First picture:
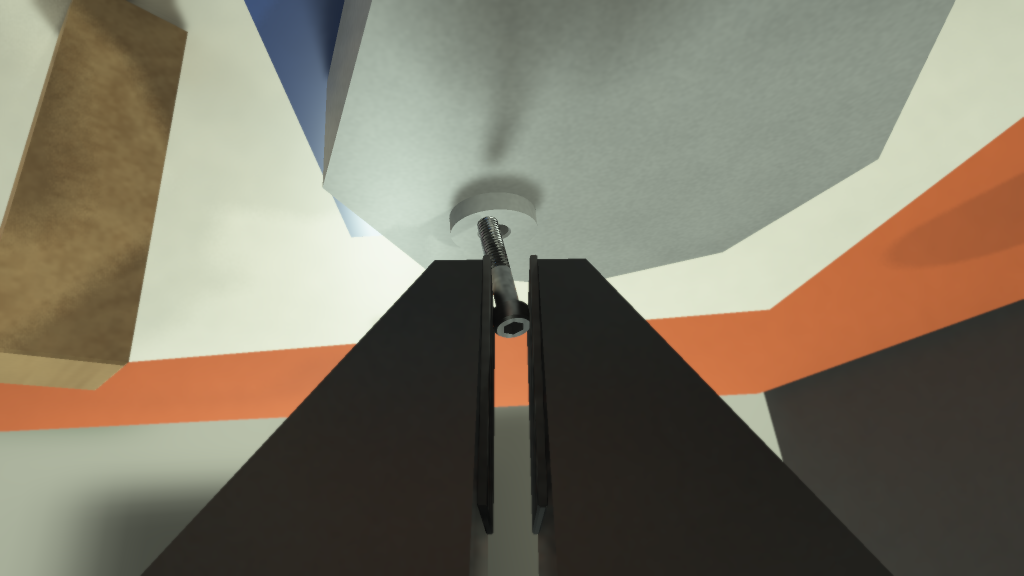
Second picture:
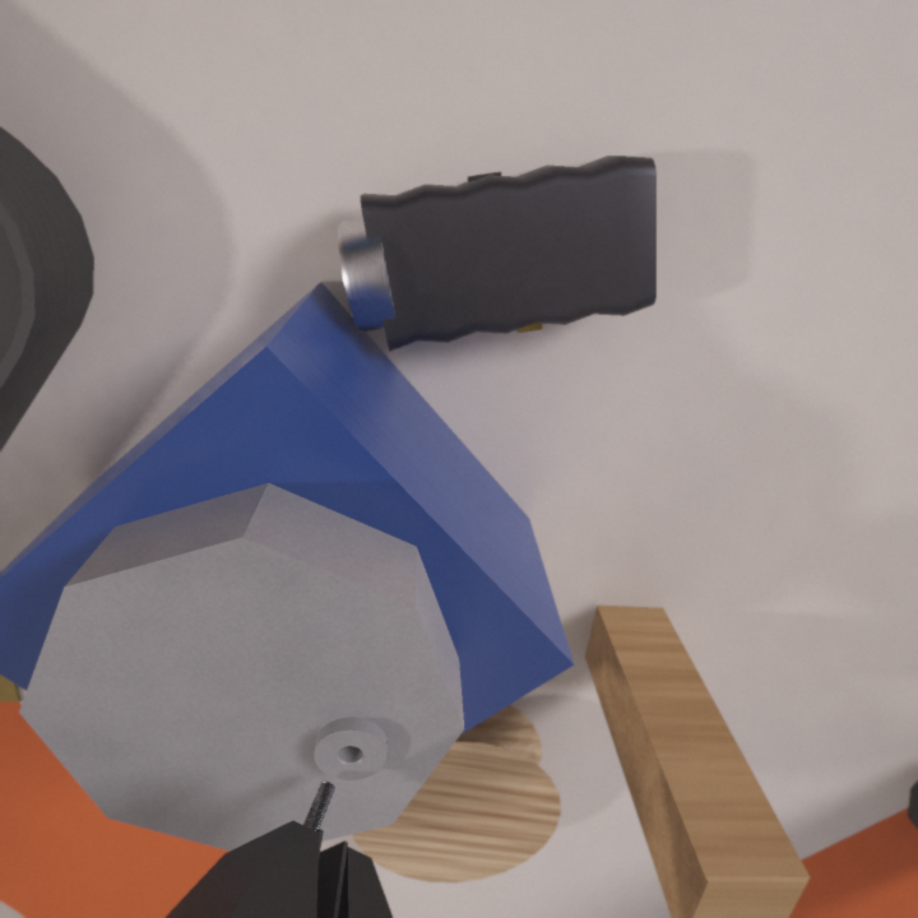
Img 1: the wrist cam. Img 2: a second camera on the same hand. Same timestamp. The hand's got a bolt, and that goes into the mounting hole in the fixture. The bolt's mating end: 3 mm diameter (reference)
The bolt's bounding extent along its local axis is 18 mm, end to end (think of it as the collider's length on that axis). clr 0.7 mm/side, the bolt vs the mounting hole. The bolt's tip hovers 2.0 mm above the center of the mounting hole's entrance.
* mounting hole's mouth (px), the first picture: [494, 232]
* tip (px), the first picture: [487, 223]
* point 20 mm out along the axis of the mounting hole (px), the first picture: [506, 361]
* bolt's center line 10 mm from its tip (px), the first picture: [501, 278]
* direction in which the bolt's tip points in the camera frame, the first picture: [-0.20, -0.78, 0.60]
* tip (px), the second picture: [328, 785]
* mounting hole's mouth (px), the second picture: [350, 755]
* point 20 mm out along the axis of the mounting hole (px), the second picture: [337, 867]
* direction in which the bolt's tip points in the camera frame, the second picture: [0.21, -0.50, 0.84]
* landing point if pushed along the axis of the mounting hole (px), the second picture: [329, 775]
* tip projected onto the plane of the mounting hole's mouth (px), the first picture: [486, 210]
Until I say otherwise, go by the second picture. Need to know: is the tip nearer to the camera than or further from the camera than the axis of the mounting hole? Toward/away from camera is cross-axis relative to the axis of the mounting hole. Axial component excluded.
further
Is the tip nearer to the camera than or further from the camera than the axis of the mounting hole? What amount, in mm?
further, 5.6 mm
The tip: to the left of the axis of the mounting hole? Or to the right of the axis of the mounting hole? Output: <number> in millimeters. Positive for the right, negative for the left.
-3.3
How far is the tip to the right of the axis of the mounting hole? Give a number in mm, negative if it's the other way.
-3.3
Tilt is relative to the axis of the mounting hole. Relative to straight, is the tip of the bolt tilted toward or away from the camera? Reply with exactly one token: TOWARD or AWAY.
TOWARD
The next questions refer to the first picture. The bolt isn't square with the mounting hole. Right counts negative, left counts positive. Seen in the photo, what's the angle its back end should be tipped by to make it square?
6.4°
